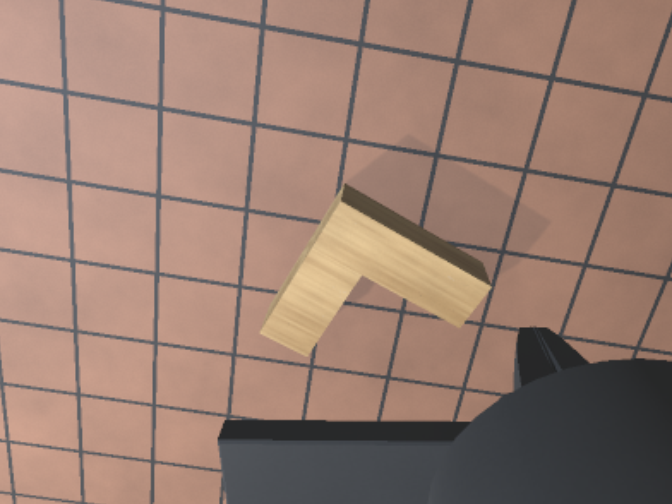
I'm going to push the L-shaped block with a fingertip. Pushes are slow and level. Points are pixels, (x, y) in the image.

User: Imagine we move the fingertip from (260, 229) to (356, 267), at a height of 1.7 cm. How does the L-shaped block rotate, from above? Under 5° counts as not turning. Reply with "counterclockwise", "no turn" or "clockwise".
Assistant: no turn
